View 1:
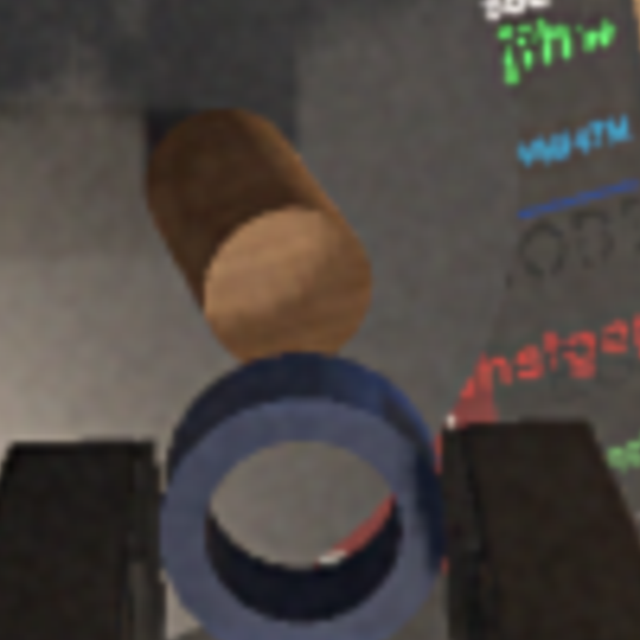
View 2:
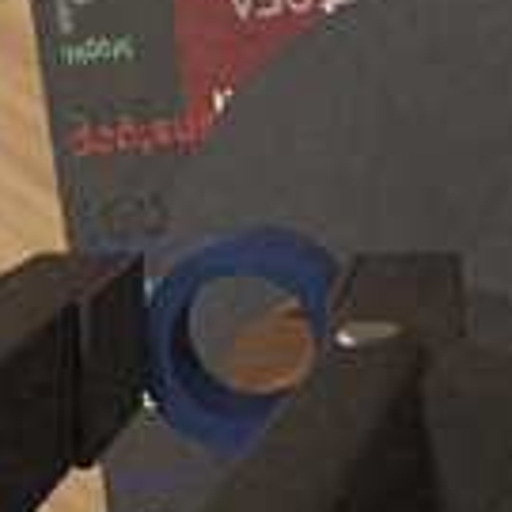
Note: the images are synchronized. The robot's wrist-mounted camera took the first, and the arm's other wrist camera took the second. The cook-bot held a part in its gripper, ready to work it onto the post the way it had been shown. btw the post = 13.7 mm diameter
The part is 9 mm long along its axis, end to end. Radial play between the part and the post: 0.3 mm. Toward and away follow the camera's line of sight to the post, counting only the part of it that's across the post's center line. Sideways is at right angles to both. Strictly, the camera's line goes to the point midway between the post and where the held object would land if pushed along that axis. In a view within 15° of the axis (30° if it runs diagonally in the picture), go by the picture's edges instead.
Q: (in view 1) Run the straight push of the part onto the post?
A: No. Tilt the part's back end 11° to the right and 7° away from the viewer, pivoting on its leading end. Shift the part 6.5 mm to the right and 7.2 mm toward the viewer. Then push it straight on.
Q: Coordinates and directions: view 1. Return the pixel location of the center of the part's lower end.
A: [301, 479]
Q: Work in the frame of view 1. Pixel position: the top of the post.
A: [289, 290]
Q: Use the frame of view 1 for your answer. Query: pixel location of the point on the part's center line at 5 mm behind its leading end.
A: [302, 509]
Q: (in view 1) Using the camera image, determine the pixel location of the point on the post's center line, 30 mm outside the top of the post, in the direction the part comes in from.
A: [392, 453]
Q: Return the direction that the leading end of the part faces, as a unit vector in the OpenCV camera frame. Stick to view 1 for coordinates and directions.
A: [-0.02, -0.24, 0.97]
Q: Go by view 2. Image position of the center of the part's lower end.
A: [258, 323]
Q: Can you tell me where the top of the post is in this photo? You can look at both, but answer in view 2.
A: [283, 377]
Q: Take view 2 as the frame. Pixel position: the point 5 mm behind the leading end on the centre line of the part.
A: [249, 336]
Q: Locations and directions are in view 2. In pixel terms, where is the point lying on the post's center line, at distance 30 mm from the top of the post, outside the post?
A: [160, 464]
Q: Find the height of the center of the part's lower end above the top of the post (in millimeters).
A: 13.6
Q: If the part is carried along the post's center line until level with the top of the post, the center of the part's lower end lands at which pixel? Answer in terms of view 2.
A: [306, 295]
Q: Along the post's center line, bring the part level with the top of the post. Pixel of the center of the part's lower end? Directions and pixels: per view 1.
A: [260, 404]
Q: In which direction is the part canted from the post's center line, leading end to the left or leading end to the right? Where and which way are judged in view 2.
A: left
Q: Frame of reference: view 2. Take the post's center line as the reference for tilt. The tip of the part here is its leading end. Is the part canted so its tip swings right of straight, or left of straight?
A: Left
